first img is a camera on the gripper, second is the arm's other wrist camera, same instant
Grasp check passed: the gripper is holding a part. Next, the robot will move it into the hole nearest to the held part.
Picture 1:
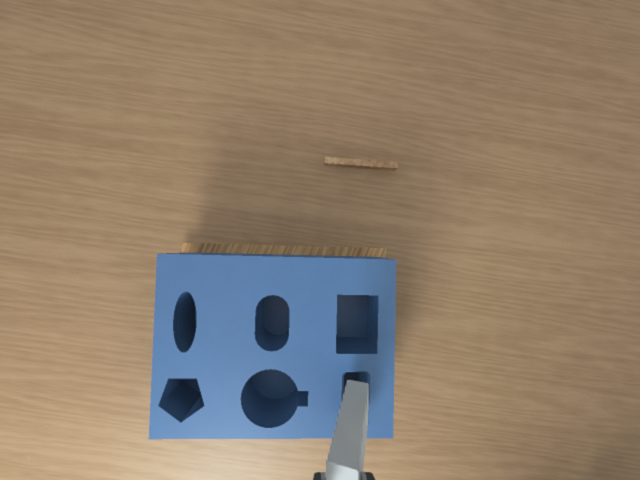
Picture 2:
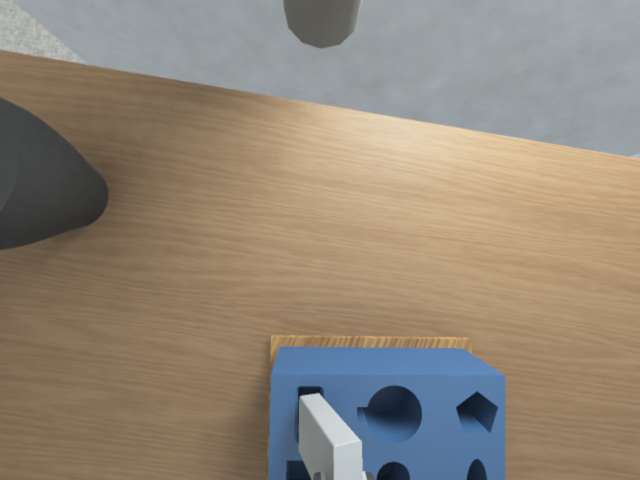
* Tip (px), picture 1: [357, 404]
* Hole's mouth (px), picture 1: [355, 398]
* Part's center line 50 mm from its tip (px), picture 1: [345, 472]
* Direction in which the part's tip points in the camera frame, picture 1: [0.26, -0.11, 0.96]
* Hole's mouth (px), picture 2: [309, 414]
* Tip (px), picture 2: [309, 421]
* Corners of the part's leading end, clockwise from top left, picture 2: [299, 396], [319, 392], [320, 447], [298, 452]
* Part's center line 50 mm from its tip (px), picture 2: [338, 467]
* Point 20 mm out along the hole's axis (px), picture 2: [309, 433]
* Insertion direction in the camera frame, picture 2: [-0.04, 0.04, 1.00]
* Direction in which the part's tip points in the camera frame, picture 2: [-0.34, 0.17, 0.93]
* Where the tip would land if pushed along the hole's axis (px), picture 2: [309, 415]
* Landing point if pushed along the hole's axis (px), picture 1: [355, 398]
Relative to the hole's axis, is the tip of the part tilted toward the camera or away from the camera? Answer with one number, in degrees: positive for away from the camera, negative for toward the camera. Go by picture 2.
8
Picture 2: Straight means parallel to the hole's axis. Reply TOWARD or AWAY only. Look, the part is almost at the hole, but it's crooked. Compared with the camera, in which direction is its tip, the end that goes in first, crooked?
AWAY
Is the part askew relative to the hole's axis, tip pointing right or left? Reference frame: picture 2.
Left
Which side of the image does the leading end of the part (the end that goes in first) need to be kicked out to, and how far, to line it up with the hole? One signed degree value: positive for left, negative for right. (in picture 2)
-17°
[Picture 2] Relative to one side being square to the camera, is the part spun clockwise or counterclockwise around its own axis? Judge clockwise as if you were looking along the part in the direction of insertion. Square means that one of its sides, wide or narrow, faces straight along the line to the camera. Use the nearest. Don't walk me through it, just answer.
Clockwise
